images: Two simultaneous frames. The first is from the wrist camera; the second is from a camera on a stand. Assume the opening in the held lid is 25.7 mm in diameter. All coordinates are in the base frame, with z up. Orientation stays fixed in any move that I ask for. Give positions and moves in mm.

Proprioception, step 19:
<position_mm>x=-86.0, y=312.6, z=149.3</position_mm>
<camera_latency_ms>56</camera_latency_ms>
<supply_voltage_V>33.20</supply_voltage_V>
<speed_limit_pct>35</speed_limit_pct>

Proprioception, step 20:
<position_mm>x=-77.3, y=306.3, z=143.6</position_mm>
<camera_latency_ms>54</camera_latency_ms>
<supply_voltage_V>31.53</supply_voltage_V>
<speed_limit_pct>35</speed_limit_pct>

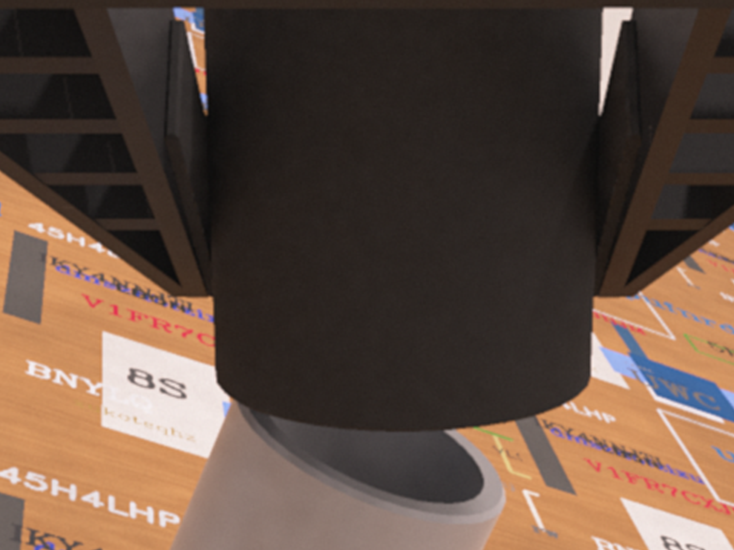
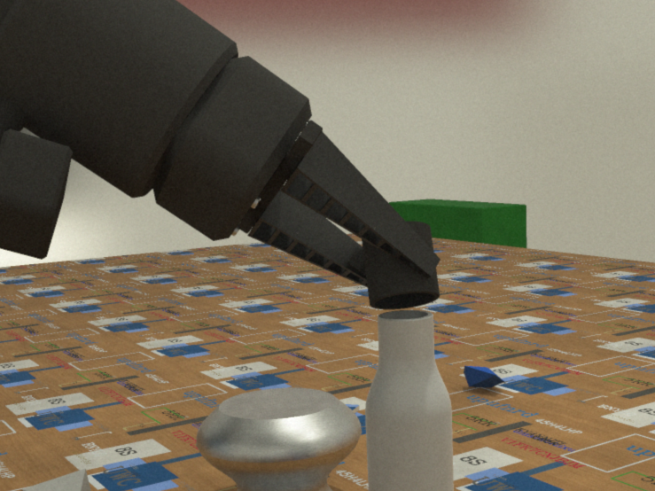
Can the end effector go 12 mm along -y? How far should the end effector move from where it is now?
x=0.0, y=-12.0, z=0.0
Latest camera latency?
54 ms
